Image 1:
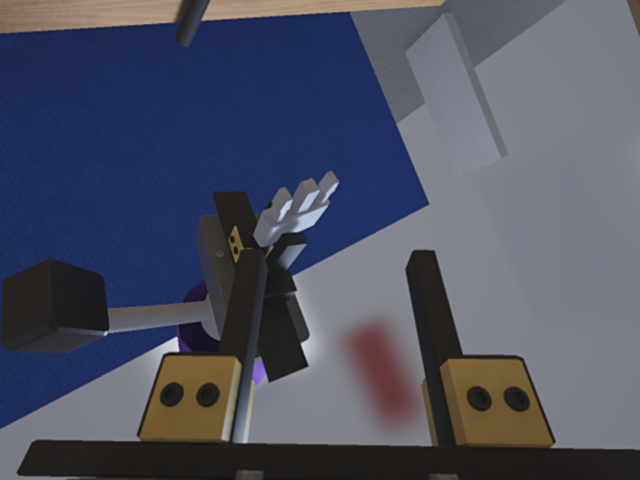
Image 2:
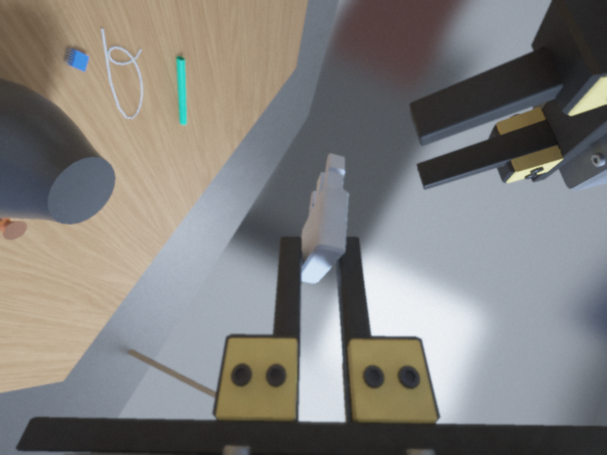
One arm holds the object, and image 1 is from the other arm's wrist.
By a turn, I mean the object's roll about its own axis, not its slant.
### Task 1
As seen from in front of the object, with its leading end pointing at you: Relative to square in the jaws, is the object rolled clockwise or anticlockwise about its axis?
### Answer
anticlockwise
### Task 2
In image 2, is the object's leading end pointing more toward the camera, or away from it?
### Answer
away
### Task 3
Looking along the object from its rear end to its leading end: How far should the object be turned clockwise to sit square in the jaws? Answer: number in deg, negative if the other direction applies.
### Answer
-13
